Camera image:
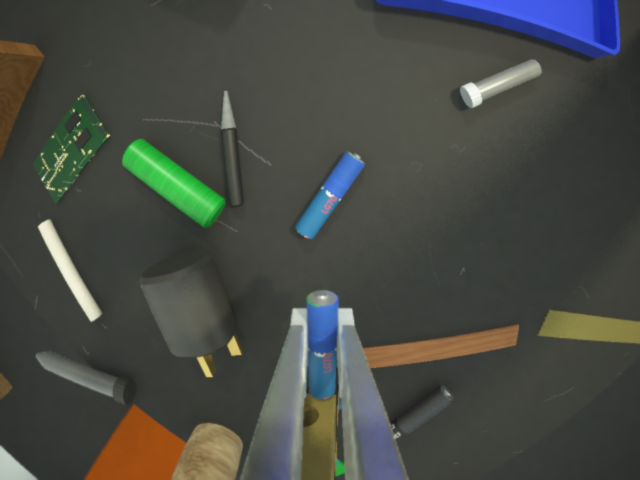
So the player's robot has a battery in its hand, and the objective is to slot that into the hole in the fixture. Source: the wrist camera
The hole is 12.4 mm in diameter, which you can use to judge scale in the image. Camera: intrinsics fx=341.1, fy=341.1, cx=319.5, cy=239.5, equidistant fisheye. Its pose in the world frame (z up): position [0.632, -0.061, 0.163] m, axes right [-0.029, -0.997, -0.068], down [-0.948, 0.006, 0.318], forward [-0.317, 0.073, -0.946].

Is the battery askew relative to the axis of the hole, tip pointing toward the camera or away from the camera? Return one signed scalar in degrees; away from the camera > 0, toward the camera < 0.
3
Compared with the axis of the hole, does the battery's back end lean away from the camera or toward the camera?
Toward
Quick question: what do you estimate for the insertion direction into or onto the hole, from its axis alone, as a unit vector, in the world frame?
[-1.00, 0.00, 0.00]
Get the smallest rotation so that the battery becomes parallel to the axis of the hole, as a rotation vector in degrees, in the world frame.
[0, 3, 2]
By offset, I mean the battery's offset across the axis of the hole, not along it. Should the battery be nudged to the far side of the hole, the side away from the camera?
No
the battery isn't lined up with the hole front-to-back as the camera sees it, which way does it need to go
forward, toward the camera
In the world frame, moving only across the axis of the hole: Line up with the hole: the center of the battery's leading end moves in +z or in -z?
+z
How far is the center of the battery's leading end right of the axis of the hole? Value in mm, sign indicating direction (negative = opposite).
8.2
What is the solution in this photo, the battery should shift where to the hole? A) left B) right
A
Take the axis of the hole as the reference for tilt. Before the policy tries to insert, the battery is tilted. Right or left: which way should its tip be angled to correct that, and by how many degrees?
Right, 2 degrees
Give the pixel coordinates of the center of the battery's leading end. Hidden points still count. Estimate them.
(322, 390)
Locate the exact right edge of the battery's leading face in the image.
(334, 389)
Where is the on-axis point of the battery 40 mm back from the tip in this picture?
(322, 307)
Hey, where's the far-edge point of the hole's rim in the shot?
(302, 404)
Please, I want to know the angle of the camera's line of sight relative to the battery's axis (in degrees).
43°
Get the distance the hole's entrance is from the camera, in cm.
13.7 cm
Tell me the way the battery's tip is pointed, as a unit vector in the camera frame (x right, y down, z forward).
[0.00, 0.93, 0.37]
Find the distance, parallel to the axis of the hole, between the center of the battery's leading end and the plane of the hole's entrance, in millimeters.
4.4 mm
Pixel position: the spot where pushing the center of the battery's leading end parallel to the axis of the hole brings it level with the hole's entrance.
(322, 397)
